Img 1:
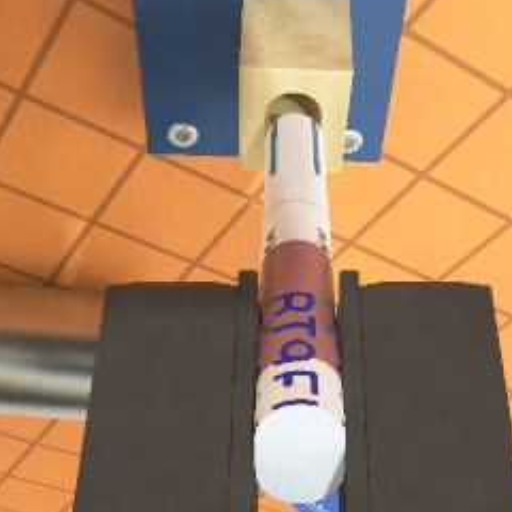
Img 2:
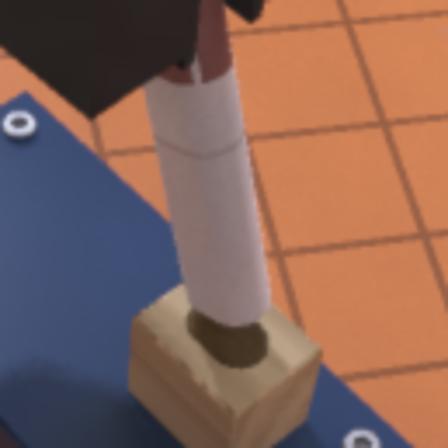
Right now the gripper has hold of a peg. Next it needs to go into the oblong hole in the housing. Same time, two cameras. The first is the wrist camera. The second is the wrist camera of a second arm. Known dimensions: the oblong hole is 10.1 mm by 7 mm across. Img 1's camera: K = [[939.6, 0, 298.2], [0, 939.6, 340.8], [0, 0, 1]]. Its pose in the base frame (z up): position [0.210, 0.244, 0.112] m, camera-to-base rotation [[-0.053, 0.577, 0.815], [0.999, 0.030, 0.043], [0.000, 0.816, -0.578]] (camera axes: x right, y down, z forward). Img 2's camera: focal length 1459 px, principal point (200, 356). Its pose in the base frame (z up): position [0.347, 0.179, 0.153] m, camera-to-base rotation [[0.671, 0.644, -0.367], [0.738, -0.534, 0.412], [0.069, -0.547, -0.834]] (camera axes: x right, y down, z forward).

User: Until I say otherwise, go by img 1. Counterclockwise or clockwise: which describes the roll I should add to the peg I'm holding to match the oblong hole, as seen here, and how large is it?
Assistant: Clockwise, 3°.
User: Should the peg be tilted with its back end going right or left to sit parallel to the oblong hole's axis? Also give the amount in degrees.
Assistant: left, 1°
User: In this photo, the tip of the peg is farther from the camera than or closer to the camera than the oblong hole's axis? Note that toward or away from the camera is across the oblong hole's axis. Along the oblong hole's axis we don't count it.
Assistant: closer
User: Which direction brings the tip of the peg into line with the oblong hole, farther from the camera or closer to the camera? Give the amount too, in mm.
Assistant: farther, 0.6 mm
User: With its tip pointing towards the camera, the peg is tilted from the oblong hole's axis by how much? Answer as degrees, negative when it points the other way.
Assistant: -19
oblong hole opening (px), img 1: (293, 125)
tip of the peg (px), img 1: (294, 152)
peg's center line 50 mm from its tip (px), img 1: (299, 431)
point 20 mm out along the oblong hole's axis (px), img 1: (292, 247)
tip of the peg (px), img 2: (229, 298)
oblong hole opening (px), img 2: (227, 332)
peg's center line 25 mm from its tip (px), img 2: (192, 99)
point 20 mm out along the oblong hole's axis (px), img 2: (245, 216)
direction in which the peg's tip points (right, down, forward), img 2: [0.15, 0.72, 0.68]
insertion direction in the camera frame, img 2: [-0.07, 0.55, 0.83]
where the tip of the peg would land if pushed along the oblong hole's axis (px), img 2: (224, 327)
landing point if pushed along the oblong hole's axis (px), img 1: (294, 121)
